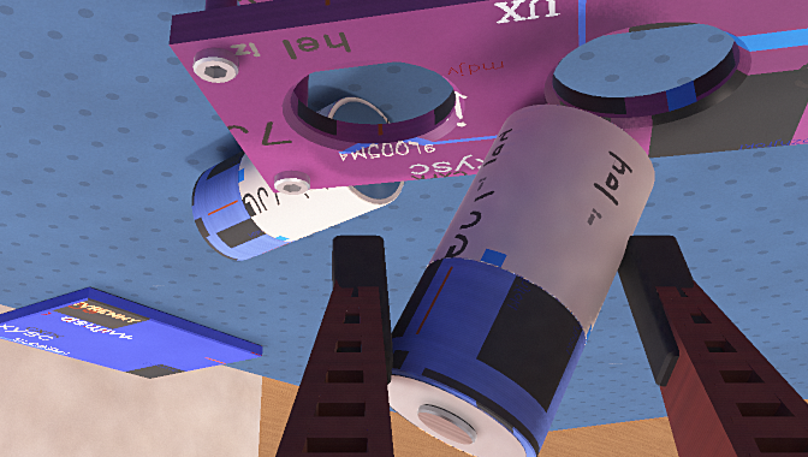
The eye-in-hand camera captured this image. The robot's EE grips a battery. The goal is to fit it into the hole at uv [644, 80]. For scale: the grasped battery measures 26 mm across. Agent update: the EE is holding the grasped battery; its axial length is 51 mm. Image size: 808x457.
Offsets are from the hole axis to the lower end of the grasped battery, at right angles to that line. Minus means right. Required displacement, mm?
-11.8 mm
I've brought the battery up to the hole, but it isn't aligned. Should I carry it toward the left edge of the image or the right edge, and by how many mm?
The right edge, 11.8 mm
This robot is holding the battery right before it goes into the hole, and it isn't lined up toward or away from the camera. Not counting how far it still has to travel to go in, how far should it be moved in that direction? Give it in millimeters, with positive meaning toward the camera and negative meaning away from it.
+10.9 mm
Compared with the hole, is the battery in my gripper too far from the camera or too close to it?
It's too far from the camera.
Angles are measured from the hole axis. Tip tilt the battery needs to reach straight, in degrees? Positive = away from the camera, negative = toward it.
-12°
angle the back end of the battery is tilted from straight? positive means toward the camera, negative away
+12°
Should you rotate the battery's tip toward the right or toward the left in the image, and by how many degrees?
Toward the left, 25°
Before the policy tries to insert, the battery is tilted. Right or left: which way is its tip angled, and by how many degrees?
Right, 25 degrees
